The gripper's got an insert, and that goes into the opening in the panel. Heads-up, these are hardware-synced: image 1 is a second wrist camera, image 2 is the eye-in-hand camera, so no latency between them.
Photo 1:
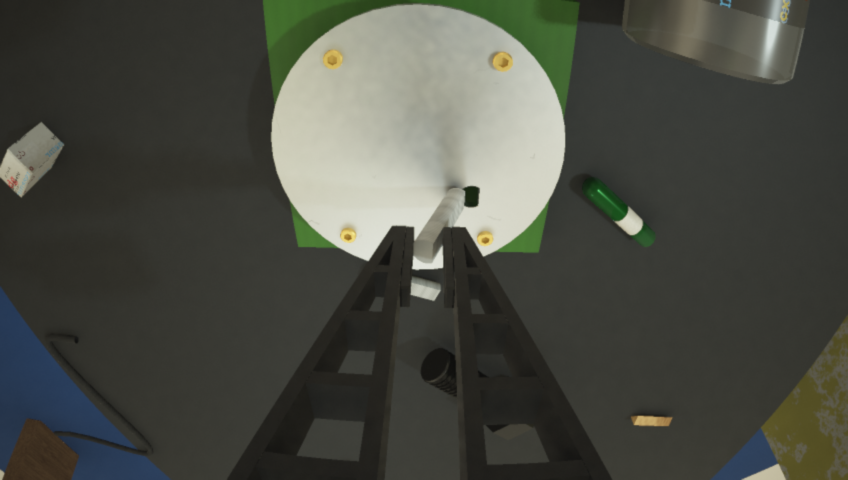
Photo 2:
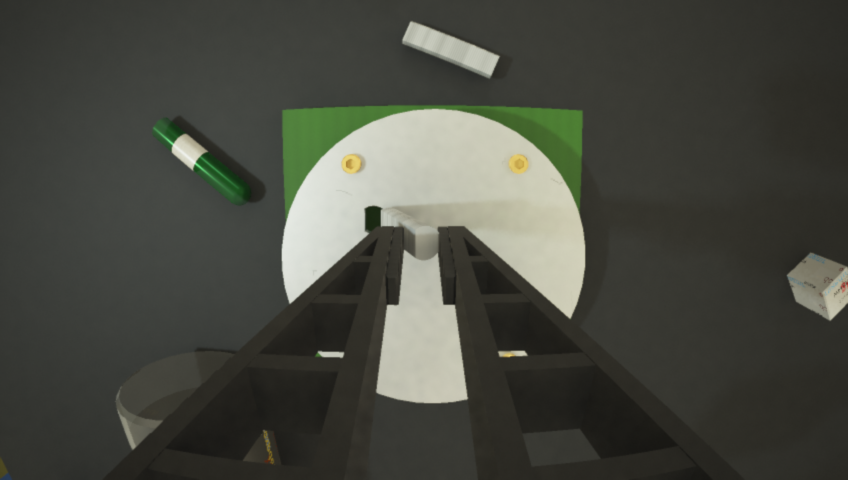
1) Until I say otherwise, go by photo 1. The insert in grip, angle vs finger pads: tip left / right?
right
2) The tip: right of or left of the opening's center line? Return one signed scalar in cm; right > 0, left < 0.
-0.5
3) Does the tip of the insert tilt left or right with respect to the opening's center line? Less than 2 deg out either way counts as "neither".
right
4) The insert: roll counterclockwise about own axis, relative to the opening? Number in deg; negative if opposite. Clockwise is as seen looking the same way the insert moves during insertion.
0
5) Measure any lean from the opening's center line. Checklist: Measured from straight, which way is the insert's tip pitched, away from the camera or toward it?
The tip is pitched 4° away from the camera.
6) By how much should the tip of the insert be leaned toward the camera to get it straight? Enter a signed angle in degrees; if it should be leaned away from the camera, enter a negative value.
4°
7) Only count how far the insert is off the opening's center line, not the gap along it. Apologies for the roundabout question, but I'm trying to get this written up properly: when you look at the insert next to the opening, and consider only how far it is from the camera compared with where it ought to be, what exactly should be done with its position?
Move it farther from the camera
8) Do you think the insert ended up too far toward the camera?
Yes
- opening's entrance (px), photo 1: (471, 197)
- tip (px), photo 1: (457, 198)
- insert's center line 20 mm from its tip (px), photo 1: (438, 230)
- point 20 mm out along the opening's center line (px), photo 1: (475, 231)
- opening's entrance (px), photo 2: (373, 220)
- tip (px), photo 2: (388, 221)
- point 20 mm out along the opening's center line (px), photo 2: (365, 232)
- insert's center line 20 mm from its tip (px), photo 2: (409, 233)
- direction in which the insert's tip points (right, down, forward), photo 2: [-0.34, -0.20, 0.92]
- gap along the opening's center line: 0.2 cm
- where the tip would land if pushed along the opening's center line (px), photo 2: (389, 220)
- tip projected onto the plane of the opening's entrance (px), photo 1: (457, 196)
